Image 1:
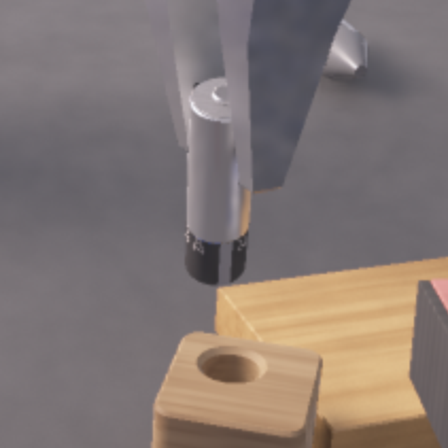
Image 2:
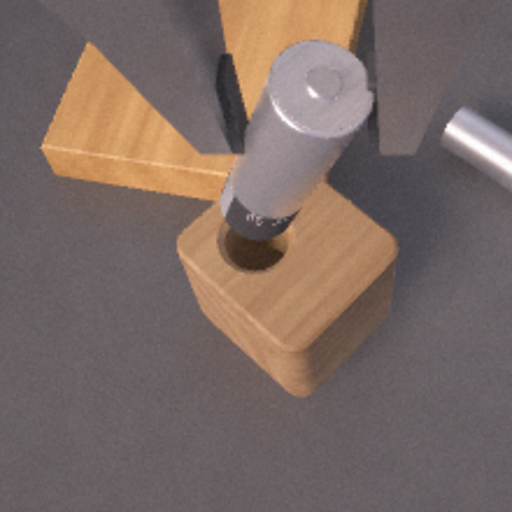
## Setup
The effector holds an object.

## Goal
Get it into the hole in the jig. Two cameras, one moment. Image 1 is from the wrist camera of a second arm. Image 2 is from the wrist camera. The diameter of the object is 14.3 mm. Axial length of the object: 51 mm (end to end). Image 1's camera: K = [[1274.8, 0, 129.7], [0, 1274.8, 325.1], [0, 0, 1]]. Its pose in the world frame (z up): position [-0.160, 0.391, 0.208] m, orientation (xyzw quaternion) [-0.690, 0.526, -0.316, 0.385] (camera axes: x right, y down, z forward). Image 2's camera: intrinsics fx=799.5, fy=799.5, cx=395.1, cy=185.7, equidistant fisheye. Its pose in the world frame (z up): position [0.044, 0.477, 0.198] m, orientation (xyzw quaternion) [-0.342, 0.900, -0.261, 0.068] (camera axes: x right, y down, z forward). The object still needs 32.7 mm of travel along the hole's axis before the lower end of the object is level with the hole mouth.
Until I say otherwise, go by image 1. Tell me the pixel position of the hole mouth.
[231, 364]

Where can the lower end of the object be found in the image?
[215, 264]

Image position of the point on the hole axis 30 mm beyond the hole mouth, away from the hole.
[240, 259]

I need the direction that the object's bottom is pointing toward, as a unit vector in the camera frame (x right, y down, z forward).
[0.01, 0.66, 0.76]

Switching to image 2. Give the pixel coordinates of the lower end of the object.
[257, 204]

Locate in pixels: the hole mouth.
[256, 238]

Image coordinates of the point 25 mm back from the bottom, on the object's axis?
[284, 155]

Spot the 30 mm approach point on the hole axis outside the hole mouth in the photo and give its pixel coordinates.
[241, 167]

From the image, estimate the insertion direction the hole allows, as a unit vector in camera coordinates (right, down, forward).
[-0.06, 0.52, 0.85]

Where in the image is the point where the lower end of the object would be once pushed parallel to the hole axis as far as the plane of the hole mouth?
[271, 277]

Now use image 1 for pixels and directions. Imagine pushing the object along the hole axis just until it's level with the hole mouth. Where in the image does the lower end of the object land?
[206, 380]

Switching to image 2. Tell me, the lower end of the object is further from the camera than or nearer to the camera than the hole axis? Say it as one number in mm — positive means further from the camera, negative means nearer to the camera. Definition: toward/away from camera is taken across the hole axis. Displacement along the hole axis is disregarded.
-10

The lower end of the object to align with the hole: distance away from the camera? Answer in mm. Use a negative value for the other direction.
10

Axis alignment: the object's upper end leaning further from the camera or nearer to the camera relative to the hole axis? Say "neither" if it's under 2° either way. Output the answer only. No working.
Nearer

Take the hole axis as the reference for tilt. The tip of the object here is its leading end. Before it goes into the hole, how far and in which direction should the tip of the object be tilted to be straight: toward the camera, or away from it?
14° toward the camera

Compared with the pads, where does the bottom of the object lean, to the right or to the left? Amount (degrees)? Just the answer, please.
19° left

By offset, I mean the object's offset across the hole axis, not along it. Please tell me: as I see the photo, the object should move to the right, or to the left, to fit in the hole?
To the left

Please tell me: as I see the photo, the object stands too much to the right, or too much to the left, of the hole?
Too much to the right

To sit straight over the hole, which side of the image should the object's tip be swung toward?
Right

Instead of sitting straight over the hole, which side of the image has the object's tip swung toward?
Left
